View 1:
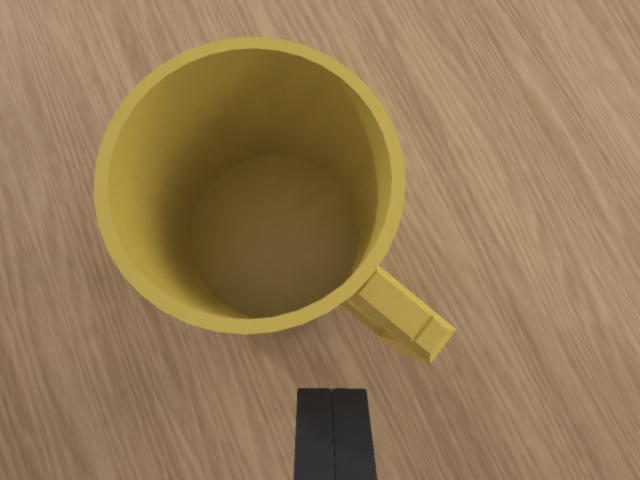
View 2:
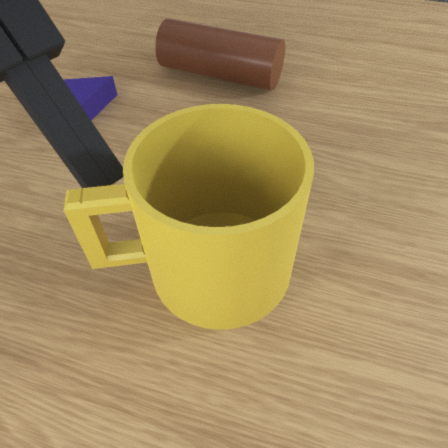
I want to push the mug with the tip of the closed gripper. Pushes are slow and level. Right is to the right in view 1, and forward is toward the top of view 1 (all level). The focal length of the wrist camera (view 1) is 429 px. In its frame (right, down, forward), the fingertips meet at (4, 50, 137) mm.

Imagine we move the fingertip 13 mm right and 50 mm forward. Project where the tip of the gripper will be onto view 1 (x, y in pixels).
(367, 242)

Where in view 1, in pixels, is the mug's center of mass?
(280, 228)

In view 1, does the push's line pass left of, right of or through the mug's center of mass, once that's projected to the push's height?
Right of it

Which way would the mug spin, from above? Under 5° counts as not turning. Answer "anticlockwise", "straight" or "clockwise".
anticlockwise

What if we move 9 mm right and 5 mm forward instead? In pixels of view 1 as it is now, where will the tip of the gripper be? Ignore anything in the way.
(360, 380)

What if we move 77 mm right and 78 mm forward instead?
(545, 166)

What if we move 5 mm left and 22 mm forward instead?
(315, 325)
